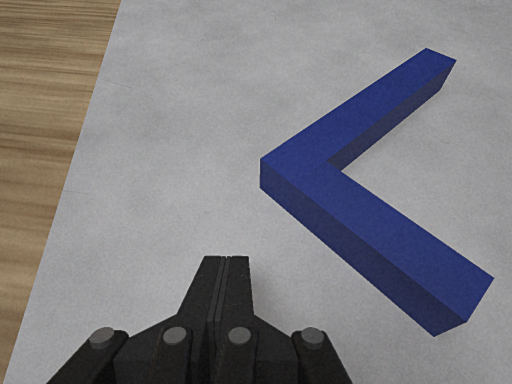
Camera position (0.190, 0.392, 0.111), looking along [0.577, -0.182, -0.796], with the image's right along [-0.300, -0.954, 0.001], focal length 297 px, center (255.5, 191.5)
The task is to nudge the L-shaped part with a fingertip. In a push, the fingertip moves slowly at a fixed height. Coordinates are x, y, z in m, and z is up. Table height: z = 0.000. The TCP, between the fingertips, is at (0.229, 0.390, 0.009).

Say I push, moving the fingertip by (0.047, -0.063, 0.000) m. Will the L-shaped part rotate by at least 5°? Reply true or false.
true

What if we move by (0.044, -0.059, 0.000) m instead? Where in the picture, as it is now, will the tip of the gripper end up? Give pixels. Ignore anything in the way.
(325, 160)
